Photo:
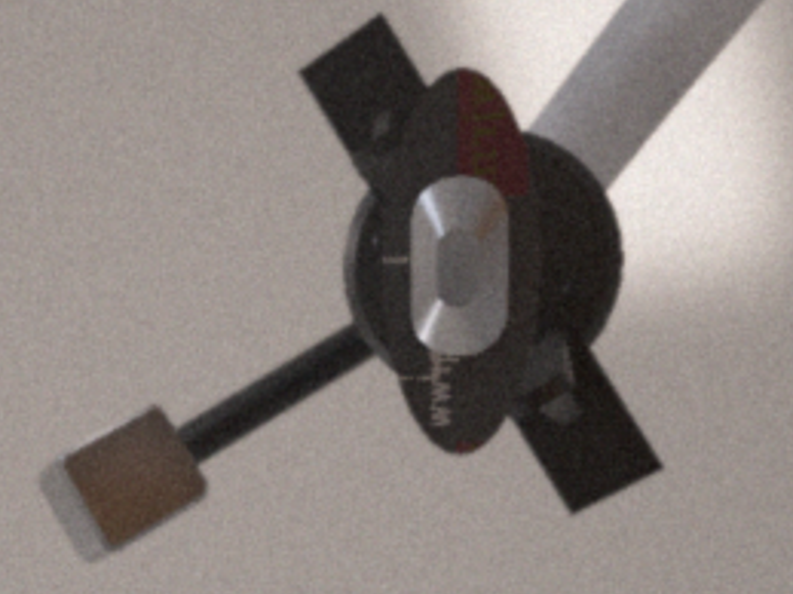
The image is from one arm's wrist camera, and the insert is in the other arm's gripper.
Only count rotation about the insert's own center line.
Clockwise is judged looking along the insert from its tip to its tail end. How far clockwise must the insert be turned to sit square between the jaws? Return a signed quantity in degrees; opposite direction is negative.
-31
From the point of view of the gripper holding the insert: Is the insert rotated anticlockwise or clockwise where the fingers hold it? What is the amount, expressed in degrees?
anticlockwise, 31 degrees
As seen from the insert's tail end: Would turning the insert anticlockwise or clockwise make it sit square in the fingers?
clockwise
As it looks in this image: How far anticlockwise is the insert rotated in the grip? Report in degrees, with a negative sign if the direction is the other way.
-31
